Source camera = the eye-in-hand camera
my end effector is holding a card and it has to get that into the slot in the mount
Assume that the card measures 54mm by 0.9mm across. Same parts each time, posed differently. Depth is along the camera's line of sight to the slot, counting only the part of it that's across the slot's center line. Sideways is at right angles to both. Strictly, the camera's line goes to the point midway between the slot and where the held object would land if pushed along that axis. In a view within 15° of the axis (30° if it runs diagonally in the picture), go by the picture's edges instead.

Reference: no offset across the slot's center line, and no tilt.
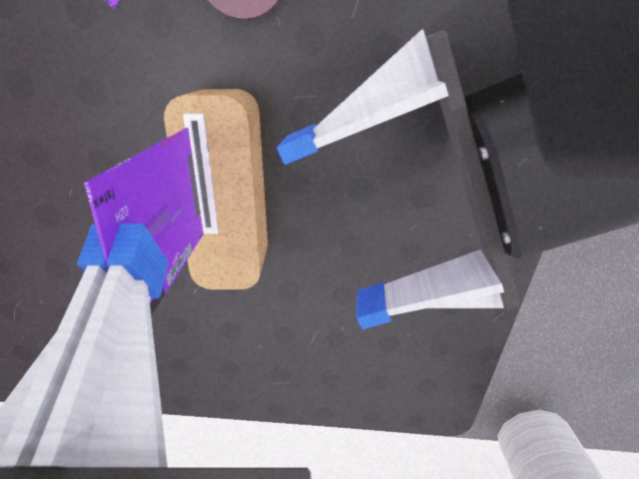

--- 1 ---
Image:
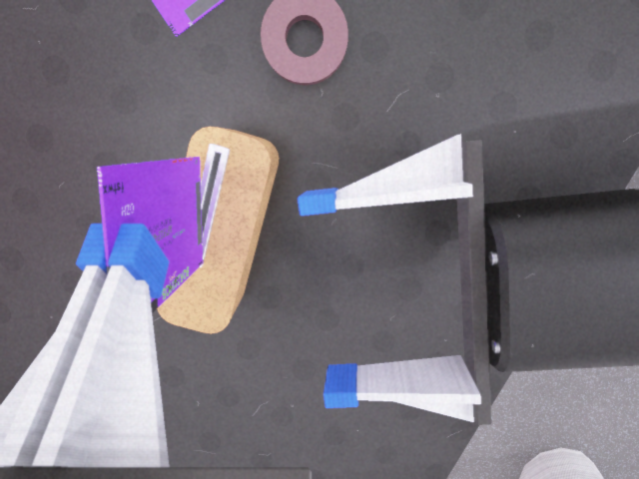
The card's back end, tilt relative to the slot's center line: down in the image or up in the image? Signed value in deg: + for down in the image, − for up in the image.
0
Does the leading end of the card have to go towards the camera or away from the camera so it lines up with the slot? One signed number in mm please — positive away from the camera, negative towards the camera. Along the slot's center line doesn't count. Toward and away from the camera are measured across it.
-2.7
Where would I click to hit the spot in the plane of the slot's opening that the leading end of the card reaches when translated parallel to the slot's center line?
[201, 211]

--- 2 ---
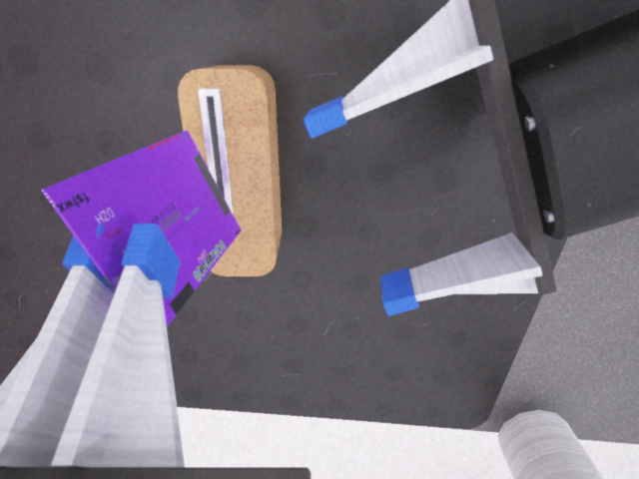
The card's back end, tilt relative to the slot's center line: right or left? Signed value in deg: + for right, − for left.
-8
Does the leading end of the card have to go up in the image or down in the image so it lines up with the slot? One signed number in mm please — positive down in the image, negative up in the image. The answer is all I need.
-11.0
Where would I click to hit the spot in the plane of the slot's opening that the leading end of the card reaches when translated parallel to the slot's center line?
[217, 179]

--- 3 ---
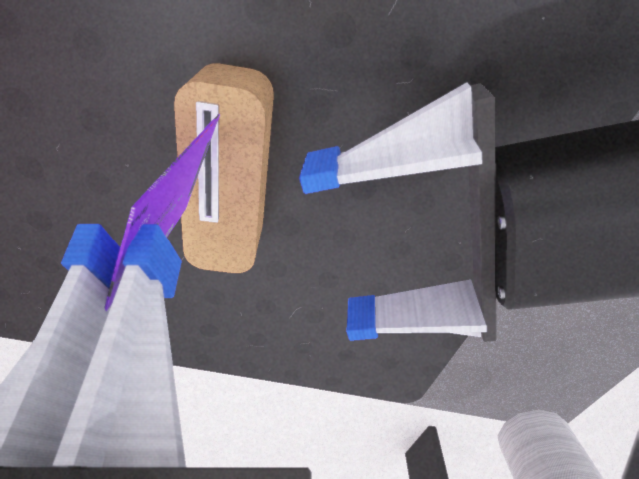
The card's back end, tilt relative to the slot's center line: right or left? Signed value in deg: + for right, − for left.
-3
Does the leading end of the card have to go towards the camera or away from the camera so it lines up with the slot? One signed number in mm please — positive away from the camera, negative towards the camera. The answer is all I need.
1.9
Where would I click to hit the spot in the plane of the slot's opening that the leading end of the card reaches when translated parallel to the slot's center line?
[202, 161]

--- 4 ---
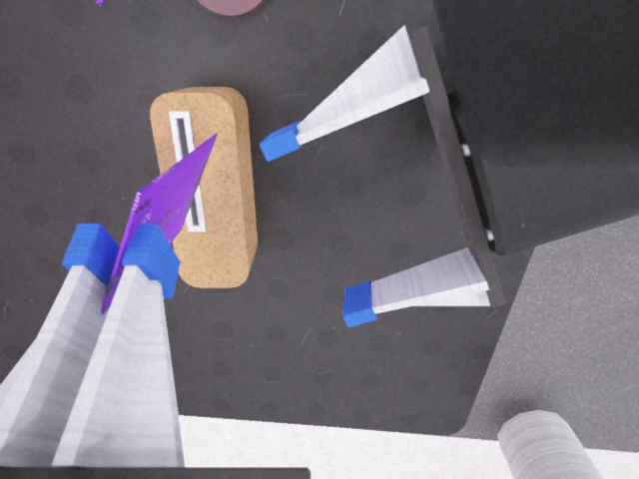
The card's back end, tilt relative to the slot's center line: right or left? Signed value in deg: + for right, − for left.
0
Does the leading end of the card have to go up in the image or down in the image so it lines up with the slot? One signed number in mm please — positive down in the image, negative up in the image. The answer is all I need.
-1.2
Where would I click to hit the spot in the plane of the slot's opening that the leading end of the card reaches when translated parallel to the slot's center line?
[203, 178]

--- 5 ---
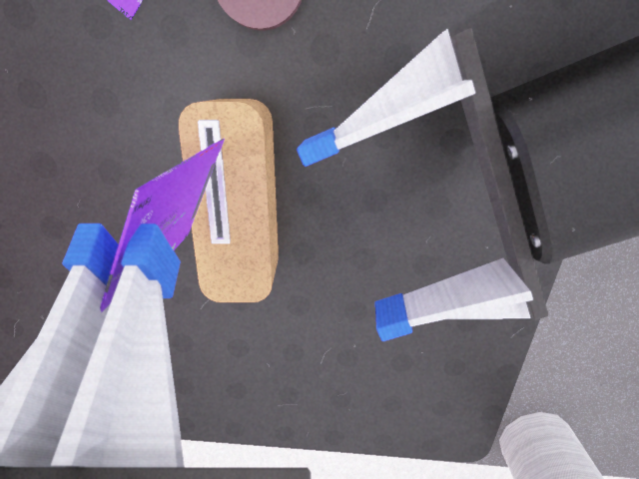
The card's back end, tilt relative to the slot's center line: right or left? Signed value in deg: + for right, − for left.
-2
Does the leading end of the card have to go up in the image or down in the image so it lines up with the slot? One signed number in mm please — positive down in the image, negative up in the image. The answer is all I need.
-0.4
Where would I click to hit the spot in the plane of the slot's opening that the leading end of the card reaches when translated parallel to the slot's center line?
[206, 186]

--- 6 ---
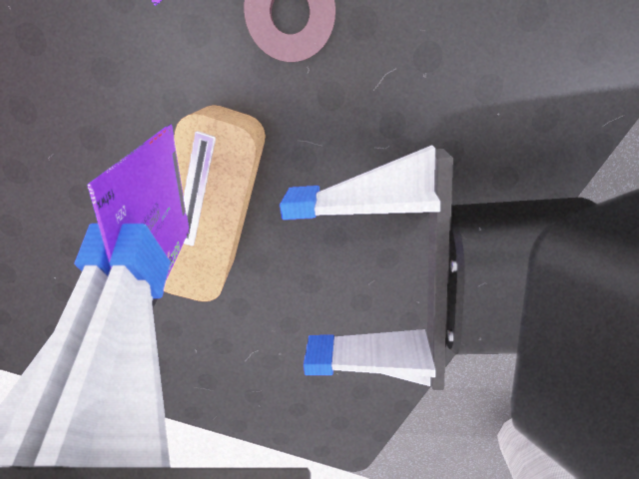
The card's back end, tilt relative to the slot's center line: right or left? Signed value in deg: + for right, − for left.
6
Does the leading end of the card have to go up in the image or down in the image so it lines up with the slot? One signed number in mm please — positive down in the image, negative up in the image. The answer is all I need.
9.8
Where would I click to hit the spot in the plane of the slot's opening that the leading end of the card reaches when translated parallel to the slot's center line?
[187, 174]

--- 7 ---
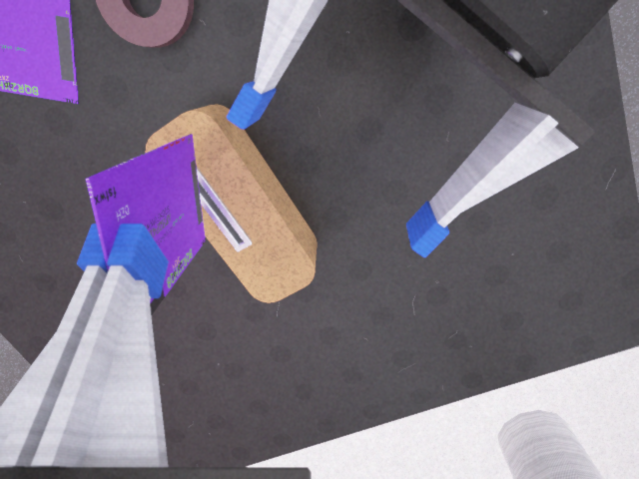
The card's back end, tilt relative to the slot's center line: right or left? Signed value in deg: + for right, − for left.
1
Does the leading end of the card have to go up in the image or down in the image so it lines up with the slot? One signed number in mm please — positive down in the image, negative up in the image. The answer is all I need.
5.9
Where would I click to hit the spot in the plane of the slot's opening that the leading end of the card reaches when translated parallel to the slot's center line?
[200, 188]
